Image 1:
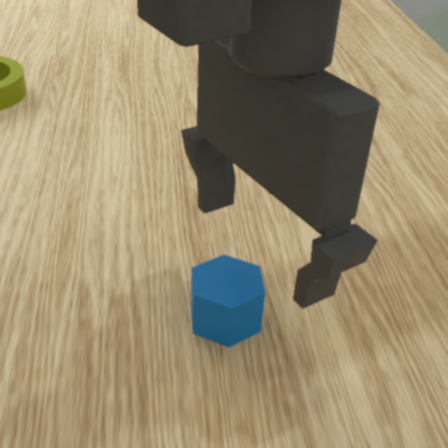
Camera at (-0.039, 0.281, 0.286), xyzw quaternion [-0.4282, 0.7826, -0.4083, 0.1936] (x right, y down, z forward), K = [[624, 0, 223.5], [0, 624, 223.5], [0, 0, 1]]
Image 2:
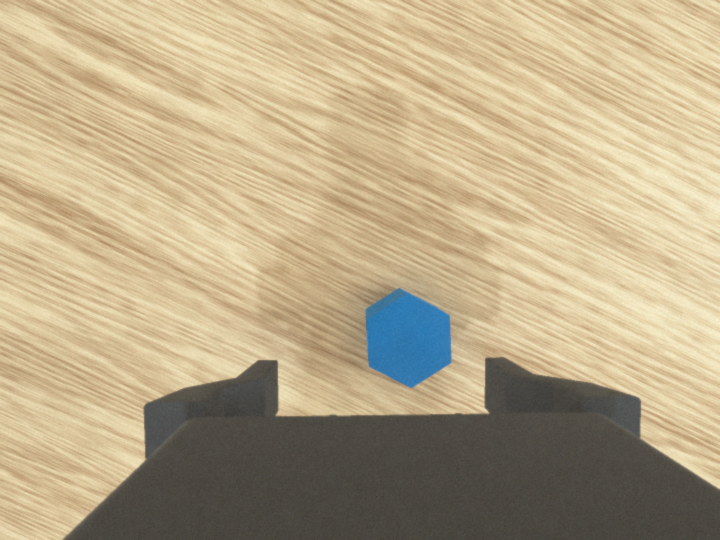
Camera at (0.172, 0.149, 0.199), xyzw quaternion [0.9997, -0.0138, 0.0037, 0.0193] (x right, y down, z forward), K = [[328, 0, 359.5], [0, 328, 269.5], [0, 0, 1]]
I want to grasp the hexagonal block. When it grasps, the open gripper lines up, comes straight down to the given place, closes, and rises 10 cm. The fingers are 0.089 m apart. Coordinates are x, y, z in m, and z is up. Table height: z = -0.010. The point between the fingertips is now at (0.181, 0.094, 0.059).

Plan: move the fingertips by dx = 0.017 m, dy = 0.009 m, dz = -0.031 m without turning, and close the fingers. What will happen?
The fingers miss it, and close on air.

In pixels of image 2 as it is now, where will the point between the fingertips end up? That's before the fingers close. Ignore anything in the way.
(409, 344)
